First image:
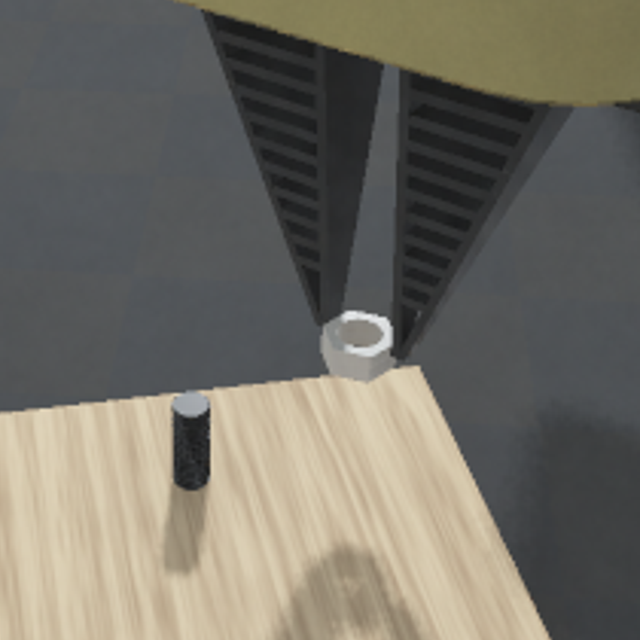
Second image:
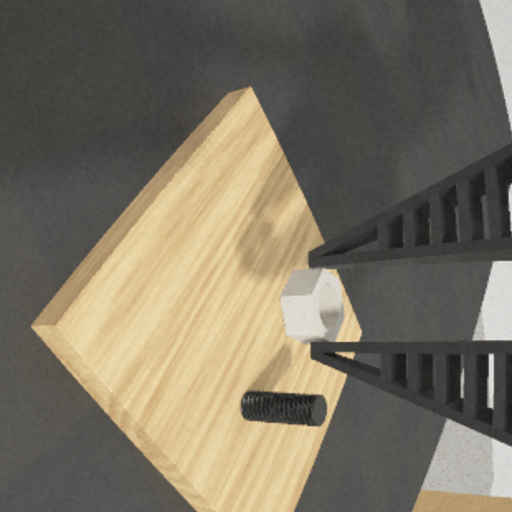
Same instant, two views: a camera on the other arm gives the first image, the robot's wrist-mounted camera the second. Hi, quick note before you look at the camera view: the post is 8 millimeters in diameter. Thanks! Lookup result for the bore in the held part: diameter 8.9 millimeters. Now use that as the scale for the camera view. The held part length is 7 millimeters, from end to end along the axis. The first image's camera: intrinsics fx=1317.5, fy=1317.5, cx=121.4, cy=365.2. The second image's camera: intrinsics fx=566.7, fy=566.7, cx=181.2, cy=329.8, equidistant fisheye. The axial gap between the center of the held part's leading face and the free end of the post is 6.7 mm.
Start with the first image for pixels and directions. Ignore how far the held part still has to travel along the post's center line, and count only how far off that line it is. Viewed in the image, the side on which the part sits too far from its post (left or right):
Right

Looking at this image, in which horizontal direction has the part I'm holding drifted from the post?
To the right.

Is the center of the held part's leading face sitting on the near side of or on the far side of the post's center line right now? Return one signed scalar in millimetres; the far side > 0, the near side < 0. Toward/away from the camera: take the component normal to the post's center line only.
7.9

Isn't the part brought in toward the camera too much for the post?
No
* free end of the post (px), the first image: [191, 403]
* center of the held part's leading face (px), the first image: [357, 360]
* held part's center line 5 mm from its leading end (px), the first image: [359, 340]
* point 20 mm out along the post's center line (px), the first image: [190, 324]
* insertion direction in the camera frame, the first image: [0.03, 0.77, 0.64]
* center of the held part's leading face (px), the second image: [297, 307]
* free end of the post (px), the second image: [320, 410]
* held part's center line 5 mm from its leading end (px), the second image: [320, 306]
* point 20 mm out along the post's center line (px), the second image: [400, 415]
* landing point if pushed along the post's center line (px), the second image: [268, 308]
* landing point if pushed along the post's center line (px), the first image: [354, 386]
